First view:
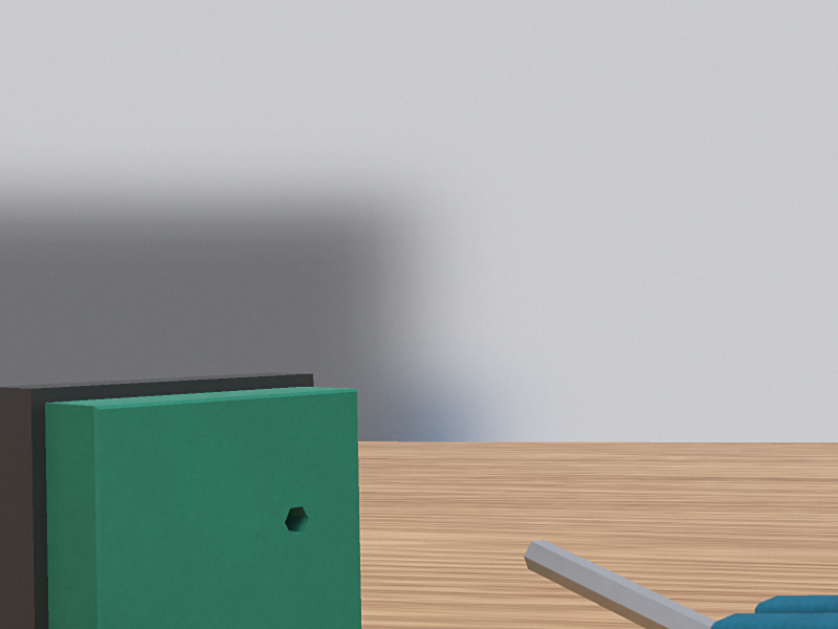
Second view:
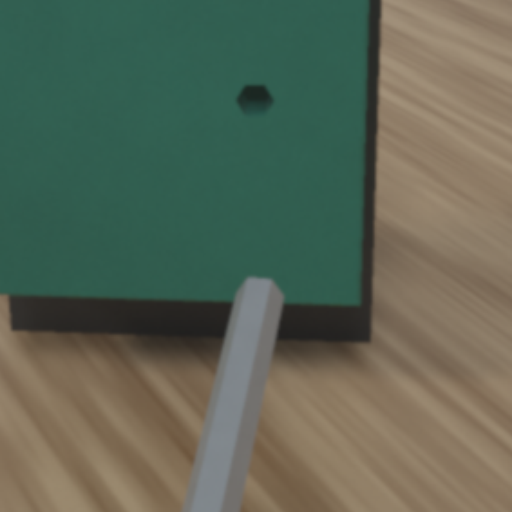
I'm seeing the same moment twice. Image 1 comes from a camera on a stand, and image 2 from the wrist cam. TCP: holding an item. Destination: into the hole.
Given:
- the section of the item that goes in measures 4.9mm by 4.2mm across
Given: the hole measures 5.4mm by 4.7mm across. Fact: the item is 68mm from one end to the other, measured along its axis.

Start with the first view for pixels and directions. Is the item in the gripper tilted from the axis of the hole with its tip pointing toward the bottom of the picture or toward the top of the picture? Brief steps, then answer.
Tip at [534, 553]
20 mm back along its center line: [636, 603]
If it were straight, that would be at [648, 571]
The difference has a component of 33.8 px toward the bottom of the picture
At about 7.59 px/mm, that's 33.8 / 7.59 = 4.5 mm
Its rear end leans asin(4.5 / 20) = 13° that way, so its tip points toward the top of the picture
So: up
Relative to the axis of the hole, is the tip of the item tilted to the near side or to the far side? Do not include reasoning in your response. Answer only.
far side
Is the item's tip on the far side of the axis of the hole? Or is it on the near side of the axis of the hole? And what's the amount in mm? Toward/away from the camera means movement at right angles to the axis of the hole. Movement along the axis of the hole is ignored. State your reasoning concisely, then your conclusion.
The first view: tip at [534, 553], hole at [296, 520]
The second view: tip at [260, 292], hole at [255, 100]
Let g be the gap along the axis, d the offset away from the first view's camera, and s the offset downward in the first view
s ≈ -0.7 mm
In the first view it looks 35.1 mm out along the axis: 0.64 g + 0.77 d = 35.1
In the second view it looks 3.2 mm across the axis (right is positive): 0.99 d - 0.11 s = 3.2
Solving: g = 51.0 mm, d = 3.2 mm
So: 3.2 mm to the far side
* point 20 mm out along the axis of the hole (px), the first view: [374, 532]
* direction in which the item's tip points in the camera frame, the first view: [-0.61, -0.18, 0.77]
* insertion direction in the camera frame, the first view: [-0.70, 0.02, 0.71]
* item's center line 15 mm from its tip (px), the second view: [235, 401]
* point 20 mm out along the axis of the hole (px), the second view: [246, 161]
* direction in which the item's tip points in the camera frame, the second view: [0.19, -0.53, 0.83]
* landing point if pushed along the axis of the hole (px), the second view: [278, 101]
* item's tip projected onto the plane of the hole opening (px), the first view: [311, 518]
